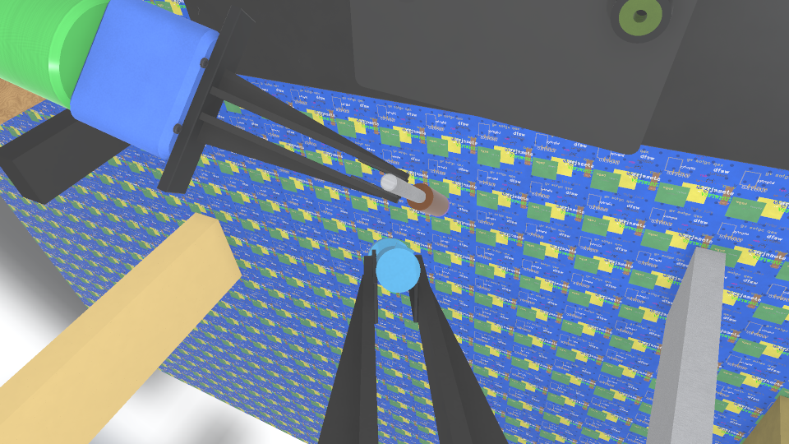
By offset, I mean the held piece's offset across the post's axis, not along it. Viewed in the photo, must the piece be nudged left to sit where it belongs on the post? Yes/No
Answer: Yes

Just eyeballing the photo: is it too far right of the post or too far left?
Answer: It's too far right.

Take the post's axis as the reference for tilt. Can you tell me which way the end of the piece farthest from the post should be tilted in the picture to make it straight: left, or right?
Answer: Left

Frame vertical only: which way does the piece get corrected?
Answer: Toward the top

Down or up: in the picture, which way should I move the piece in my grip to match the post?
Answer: up
